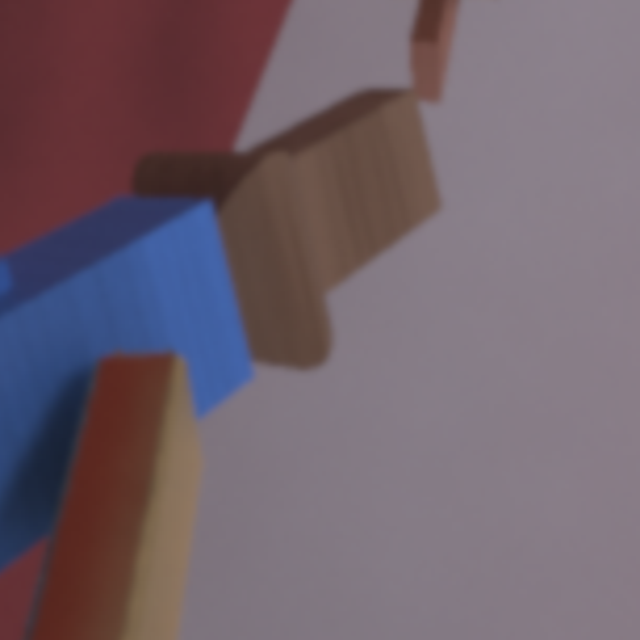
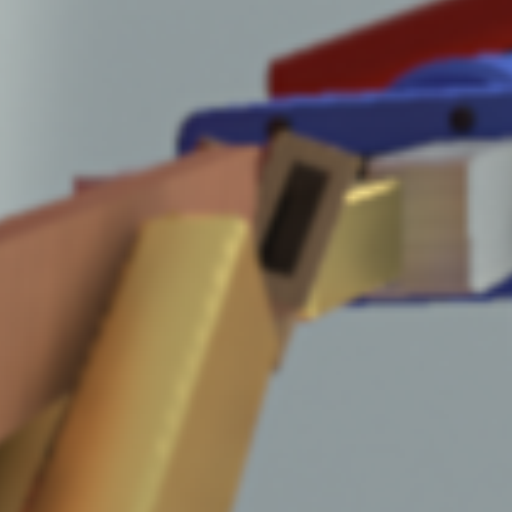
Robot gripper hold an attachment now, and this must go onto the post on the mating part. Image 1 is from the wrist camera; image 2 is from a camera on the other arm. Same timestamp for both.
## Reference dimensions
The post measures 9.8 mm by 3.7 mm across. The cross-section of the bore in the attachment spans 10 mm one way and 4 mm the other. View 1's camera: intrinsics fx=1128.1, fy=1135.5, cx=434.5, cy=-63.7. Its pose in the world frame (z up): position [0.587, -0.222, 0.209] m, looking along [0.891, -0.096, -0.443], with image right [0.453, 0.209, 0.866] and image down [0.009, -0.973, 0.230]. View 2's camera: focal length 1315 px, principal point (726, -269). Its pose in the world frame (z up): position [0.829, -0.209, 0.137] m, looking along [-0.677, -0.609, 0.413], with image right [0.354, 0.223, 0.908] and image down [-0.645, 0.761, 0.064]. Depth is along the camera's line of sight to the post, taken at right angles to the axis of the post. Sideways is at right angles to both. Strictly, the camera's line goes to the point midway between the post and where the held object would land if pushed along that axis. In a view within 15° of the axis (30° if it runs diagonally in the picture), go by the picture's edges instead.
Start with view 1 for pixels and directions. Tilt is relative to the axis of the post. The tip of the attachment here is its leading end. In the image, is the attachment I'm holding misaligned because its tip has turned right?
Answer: Yes
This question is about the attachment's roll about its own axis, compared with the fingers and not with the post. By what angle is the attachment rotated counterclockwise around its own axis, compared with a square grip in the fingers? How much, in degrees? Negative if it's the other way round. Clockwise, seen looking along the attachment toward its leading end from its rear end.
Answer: 15
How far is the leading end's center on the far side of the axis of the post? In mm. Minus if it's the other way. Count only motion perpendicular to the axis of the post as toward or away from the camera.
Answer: -4
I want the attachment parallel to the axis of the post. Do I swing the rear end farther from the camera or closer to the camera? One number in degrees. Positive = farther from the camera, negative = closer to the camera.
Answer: 11
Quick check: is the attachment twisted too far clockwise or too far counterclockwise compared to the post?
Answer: counterclockwise
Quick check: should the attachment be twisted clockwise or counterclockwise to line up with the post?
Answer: clockwise
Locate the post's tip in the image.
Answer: (425, 72)
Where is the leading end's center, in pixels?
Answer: (401, 148)
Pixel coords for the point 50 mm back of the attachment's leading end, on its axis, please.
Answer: (32, 379)
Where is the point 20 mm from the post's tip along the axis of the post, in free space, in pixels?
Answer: (402, 182)
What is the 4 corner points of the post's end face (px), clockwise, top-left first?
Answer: (409, 42), (437, 43), (440, 102), (412, 101)
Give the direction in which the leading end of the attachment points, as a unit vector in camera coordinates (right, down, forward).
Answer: [0.56, -0.22, 0.80]
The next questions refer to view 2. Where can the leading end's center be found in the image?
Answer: (292, 218)
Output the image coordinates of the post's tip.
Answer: (231, 208)
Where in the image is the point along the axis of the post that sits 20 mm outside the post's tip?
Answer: (301, 174)
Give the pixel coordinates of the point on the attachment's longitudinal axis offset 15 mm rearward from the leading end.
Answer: (260, 238)
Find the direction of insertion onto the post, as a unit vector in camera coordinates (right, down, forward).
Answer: [0.04, -0.19, -0.98]
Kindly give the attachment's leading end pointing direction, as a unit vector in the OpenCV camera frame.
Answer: [0.47, -0.43, -0.77]
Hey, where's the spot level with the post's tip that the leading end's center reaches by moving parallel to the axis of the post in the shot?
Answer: (227, 257)
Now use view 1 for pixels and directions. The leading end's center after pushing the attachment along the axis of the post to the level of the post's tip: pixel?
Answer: (422, 50)
